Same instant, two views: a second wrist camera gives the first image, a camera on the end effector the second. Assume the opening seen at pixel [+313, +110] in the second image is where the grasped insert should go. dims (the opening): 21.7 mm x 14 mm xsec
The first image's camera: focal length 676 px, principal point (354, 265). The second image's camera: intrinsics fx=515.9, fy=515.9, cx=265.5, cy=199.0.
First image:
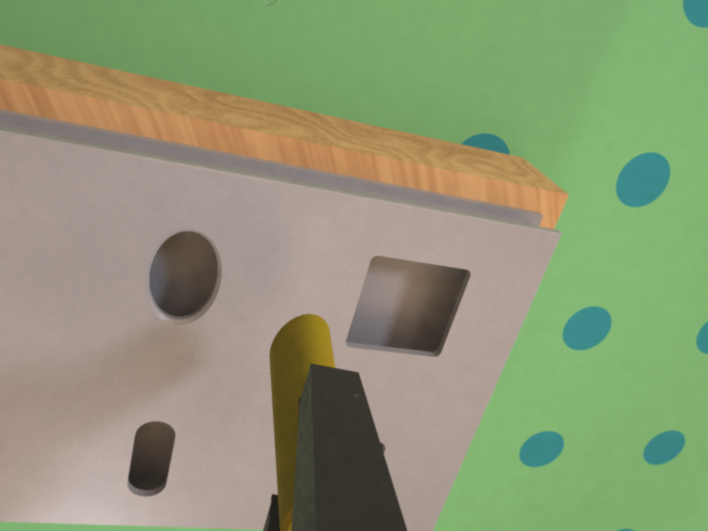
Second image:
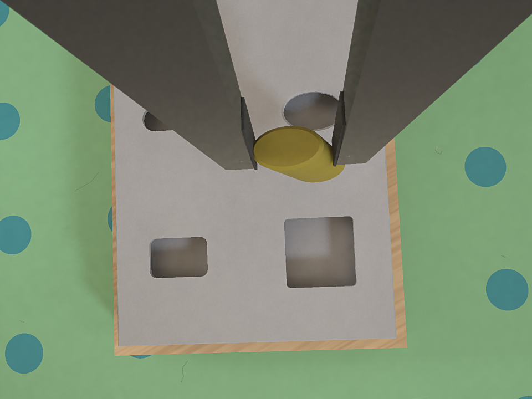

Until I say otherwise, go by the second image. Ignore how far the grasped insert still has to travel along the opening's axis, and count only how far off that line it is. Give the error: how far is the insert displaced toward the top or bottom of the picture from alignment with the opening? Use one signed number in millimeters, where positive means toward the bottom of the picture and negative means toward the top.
+22.9 mm
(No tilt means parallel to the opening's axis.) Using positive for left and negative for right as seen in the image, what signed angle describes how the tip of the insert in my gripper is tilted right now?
-14°
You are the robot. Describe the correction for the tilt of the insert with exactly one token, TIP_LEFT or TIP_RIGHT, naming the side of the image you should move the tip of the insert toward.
TIP_LEFT
